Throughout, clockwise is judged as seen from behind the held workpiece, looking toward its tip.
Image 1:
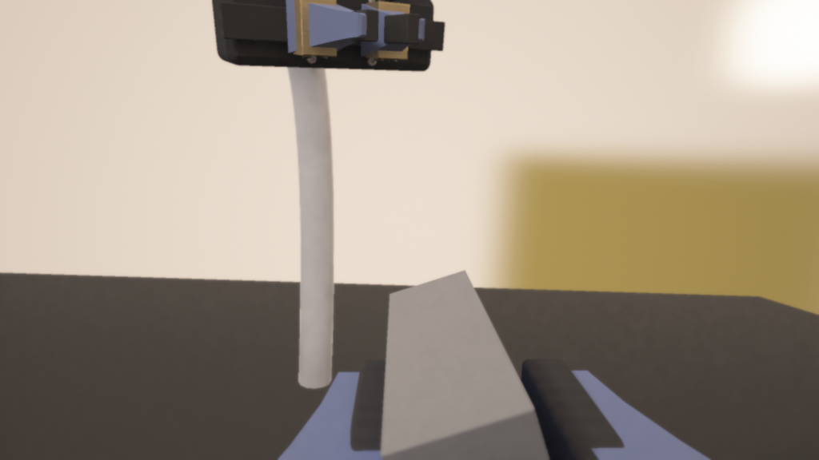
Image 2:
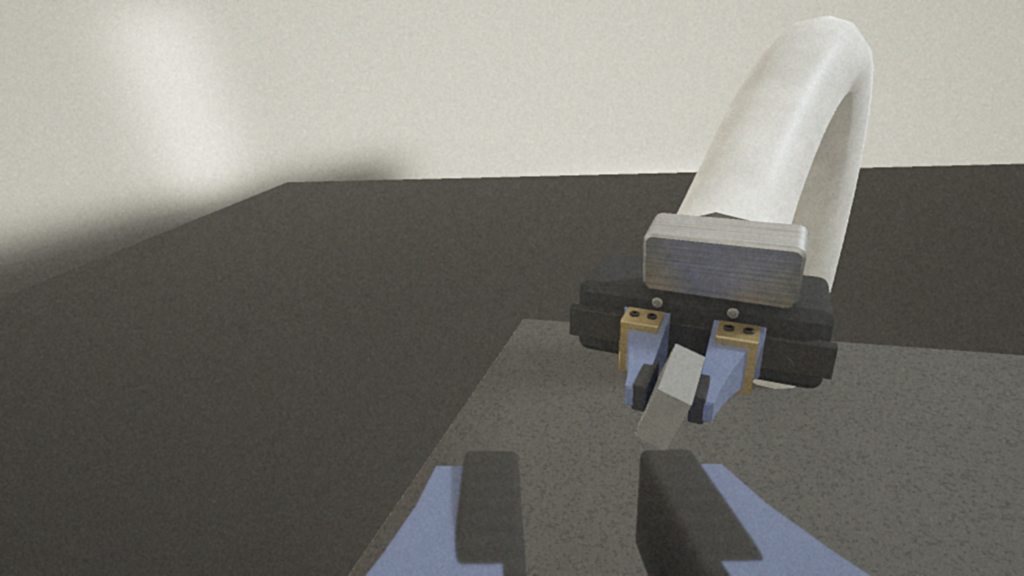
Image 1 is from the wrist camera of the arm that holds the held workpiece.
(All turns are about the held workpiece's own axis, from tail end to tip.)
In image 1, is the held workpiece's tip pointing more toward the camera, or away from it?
Away
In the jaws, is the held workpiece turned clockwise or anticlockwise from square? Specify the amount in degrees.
18.4 degrees anticlockwise
